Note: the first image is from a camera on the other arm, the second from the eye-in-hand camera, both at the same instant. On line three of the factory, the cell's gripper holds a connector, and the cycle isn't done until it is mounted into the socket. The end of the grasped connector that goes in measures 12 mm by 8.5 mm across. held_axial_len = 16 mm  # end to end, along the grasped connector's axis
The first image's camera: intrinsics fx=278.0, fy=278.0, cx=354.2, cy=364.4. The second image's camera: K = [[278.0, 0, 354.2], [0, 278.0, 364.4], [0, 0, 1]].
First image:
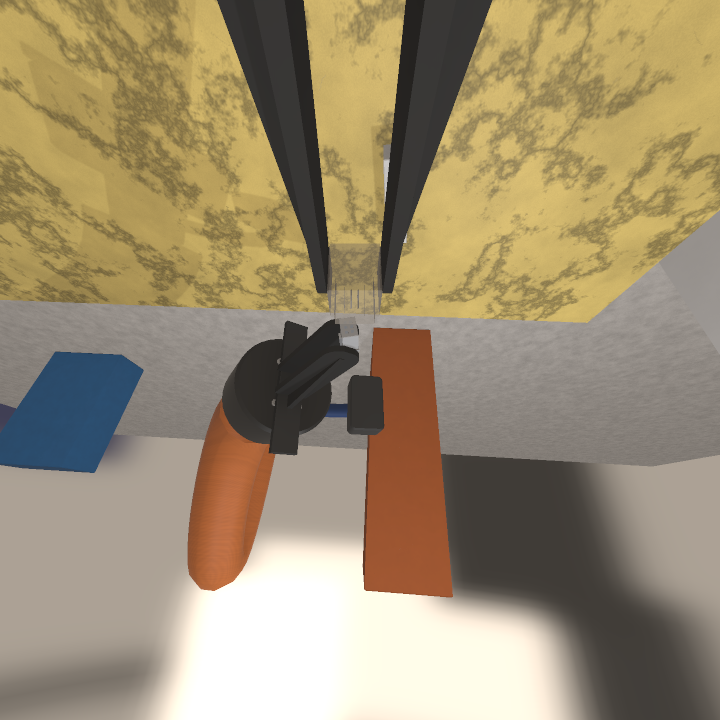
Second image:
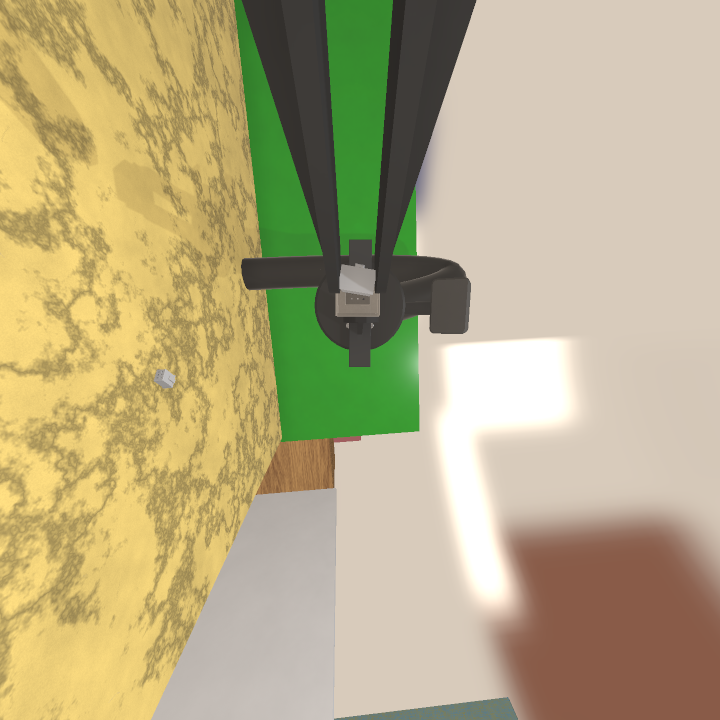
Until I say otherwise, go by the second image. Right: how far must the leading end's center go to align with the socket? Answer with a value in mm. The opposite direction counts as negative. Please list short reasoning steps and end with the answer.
Leading end at (357, 284), socket at (357, 295)
Gap along the axis ≈ 18.9 mm
Pushed straight in, it lands at (357, 289)
Its miss has a component of 0.2 px left
Scale that way ≈ 1.99 px/mm
Offset = 0.2 / 1.99 = 0.1 mm
Answer: 0.1
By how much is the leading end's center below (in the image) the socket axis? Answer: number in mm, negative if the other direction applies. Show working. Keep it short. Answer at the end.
Leading end at (357, 284), socket at (357, 295)
Gap along the axis ≈ 18.9 mm
Pushed straight in, it lands at (357, 289)
Its miss has a component of 6.4 px up in the image
Scale that way ≈ 2.05 px/mm
Offset = 6.4 / 2.05 = 3.1 mm
Answer: -3.1
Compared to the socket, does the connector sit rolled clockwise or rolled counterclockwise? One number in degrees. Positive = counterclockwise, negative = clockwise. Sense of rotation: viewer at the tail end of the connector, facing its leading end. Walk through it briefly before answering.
Across its leading end, its midline runs from (343, 281) to (371, 286)
Matched to the socket, that would run from (343, 284) to (371, 284)
So it's rolled about 9° clockwise
Answer: -9
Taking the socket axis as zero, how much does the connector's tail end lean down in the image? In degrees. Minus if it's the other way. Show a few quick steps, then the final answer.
Leading end at (357, 284)
10 mm back along its center line: (357, 281)
If it were straight, that would be at (357, 281)
The difference has a component of 0.4 px down in the image
At about 2.59 px/mm, that's 0.4 / 2.59 = 0.2 mm
Its tail end leans asin(0.2 / 10) = 1° that way, so its leading end points up in the image
Answer: 1
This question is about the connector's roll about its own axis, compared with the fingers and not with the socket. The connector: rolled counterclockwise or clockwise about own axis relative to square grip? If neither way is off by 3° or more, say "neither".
Clockwise
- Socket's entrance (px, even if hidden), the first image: (354, 304)
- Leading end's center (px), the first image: (348, 326)
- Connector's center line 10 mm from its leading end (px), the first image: (349, 336)
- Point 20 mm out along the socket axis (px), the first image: (354, 328)
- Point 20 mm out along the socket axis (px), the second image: (357, 291)
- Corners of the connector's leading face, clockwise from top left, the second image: (345, 271), (372, 276), (369, 296), (342, 291)
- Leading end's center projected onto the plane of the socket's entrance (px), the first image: (347, 304)
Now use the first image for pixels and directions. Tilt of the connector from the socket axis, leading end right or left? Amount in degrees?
1° left
